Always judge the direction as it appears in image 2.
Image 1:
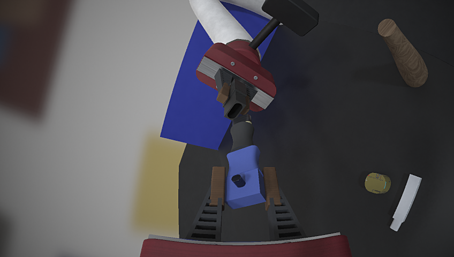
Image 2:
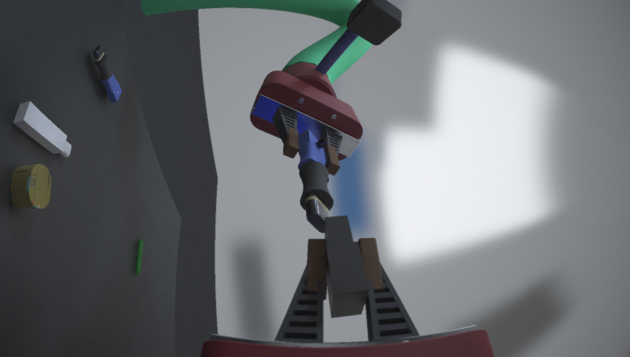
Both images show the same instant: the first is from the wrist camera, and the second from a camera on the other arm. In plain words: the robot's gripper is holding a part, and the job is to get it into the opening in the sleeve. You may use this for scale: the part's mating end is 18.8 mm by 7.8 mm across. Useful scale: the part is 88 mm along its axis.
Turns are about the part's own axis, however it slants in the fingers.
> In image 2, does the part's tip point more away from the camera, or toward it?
Toward
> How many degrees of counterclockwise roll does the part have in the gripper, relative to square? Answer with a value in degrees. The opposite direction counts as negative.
-27
